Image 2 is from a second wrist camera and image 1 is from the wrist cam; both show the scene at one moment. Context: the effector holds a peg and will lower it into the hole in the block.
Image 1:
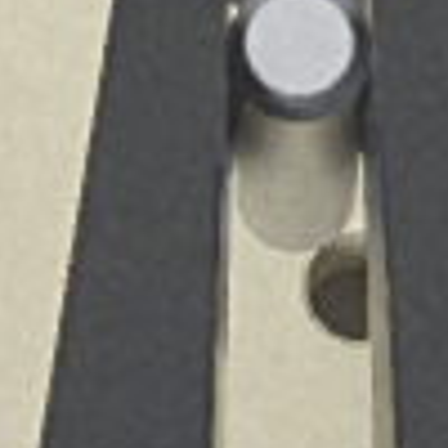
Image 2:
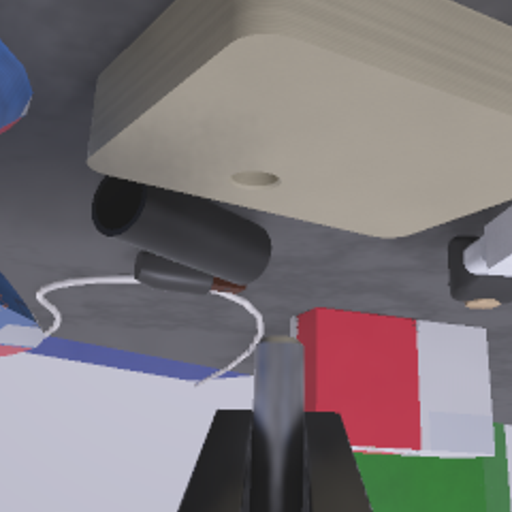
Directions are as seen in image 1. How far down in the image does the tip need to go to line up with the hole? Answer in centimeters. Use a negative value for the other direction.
-0.03

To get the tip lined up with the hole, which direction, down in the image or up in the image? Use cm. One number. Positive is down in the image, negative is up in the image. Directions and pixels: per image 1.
-0.03
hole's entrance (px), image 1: (359, 283)
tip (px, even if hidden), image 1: (295, 194)
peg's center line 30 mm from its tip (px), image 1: (299, 63)
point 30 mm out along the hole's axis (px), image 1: (373, 188)
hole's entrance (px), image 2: (254, 181)
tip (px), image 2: (280, 339)
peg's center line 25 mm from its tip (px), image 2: (276, 494)
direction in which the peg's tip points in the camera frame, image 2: [0.03, -0.91, 0.41]
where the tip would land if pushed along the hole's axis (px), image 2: (283, 181)
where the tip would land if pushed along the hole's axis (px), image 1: (293, 287)

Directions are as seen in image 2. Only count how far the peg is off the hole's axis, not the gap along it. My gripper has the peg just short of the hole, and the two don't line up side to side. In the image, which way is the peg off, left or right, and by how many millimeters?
Right, 5.5 mm

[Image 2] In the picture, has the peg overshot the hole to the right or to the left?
It has overshot to the right.
